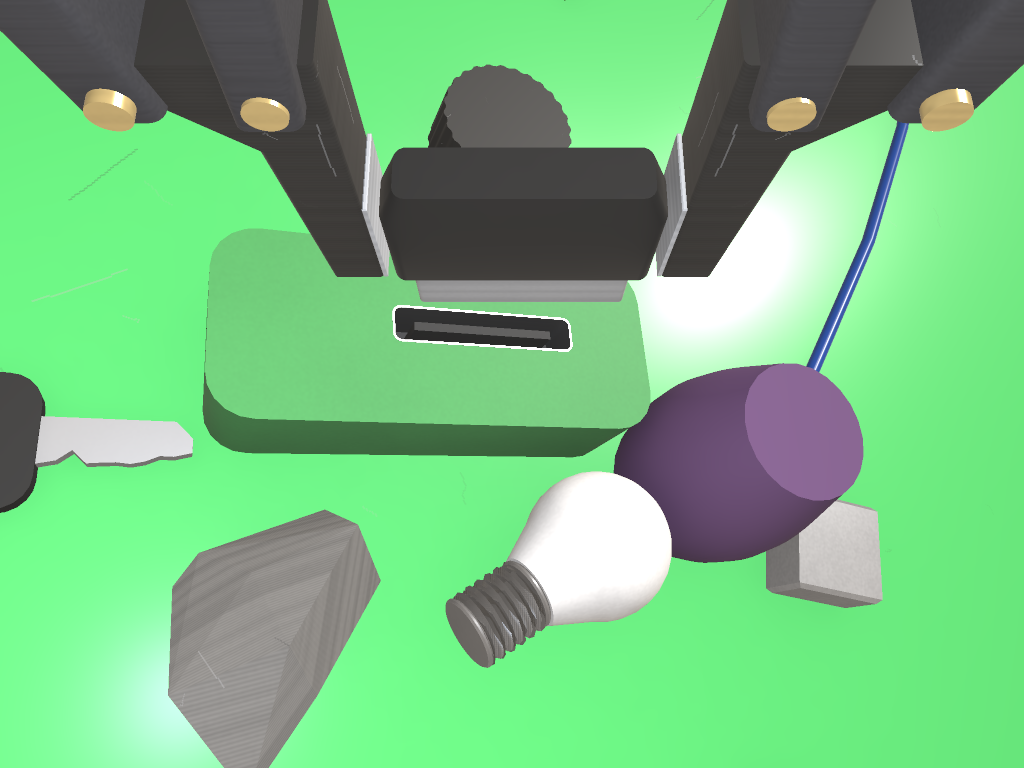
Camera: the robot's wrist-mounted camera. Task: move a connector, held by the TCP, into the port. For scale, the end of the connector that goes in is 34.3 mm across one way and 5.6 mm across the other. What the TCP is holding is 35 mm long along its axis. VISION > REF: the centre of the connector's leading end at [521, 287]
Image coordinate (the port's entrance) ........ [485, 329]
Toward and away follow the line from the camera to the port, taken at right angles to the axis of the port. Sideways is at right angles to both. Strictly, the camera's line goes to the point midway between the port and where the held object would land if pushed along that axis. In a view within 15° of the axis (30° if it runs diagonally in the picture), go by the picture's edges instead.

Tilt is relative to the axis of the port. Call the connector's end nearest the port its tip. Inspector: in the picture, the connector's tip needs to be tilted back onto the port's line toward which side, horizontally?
Left

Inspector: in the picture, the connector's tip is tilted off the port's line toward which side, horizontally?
Right

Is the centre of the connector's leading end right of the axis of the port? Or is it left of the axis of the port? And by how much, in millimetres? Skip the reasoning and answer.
0.2 mm right

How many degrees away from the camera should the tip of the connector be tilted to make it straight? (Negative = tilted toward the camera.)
-14°

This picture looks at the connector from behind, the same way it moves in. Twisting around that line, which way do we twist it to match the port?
Counterclockwise.

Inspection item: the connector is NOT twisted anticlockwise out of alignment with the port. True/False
True

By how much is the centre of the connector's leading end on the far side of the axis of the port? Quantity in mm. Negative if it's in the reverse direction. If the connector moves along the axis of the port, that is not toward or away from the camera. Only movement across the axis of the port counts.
-0.2
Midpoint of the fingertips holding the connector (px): [522, 242]
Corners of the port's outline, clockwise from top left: [394, 306], [567, 320], [571, 350], [395, 338]
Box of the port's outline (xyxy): [394, 306, 571, 350]
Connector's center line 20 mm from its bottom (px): [522, 229]
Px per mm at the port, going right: 5.3
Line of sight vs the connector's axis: 25°
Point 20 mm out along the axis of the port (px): [523, 282]
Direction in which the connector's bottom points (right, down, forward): [0.00, 0.32, 0.95]
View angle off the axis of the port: 31°
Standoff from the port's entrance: 18.6 mm
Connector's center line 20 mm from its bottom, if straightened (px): [569, 228]
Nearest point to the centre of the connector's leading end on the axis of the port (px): [520, 286]
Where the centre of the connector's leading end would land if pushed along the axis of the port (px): [485, 330]
